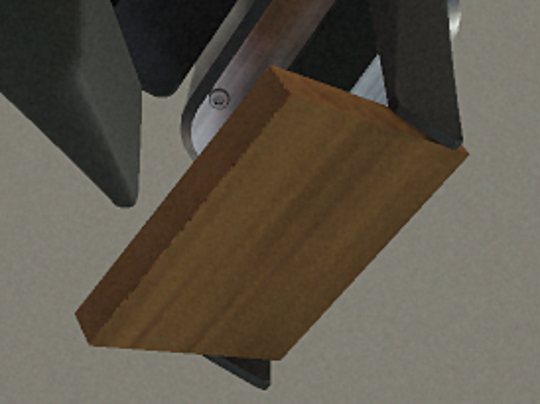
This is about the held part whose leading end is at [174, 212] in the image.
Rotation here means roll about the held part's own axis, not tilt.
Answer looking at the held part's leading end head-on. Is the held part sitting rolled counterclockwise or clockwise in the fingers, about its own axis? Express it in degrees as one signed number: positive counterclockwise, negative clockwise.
-4.4
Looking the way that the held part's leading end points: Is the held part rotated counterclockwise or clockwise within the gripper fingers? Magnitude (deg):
4.4 degrees counterclockwise
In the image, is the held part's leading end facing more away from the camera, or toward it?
Toward
